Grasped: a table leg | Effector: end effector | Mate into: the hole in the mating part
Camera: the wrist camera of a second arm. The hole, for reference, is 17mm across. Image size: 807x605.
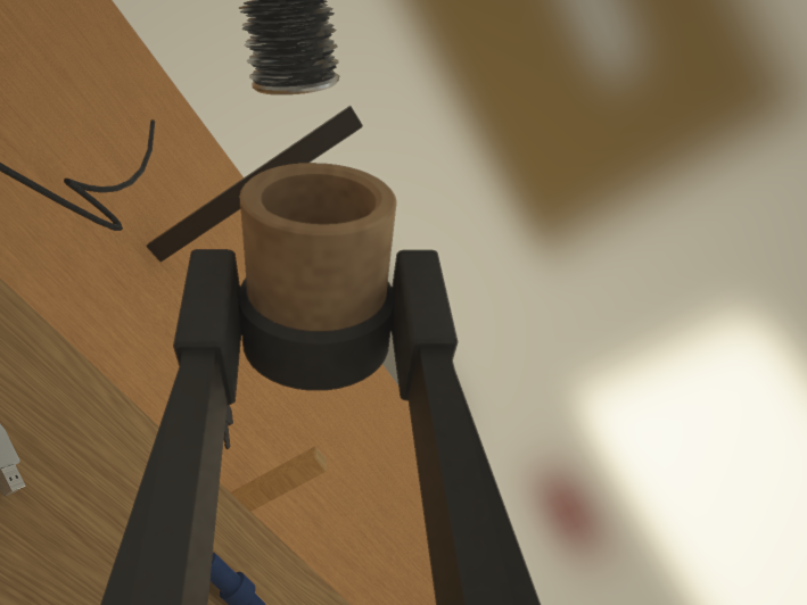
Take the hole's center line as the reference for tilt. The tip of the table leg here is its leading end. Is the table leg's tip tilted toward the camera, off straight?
Yes.
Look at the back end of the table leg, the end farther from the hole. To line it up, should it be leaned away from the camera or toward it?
Toward it
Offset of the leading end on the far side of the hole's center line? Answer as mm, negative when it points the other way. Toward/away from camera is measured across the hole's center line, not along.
28
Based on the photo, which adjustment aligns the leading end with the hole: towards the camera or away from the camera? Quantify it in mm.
Towards, 28 mm
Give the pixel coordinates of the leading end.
(296, 85)
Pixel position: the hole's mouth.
(319, 193)
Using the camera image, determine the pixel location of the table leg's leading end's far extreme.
(297, 76)
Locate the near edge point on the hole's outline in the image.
(320, 221)
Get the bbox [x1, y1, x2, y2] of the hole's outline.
[260, 169, 376, 221]
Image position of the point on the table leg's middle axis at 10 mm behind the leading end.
(288, 21)
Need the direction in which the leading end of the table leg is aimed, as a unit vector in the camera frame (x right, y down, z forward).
[0.06, 0.81, 0.58]
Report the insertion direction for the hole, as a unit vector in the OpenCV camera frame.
[-0.07, 0.77, 0.63]
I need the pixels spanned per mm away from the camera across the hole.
3.1
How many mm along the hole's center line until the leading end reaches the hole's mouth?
7 mm
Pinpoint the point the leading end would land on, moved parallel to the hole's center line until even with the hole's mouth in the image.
(296, 124)
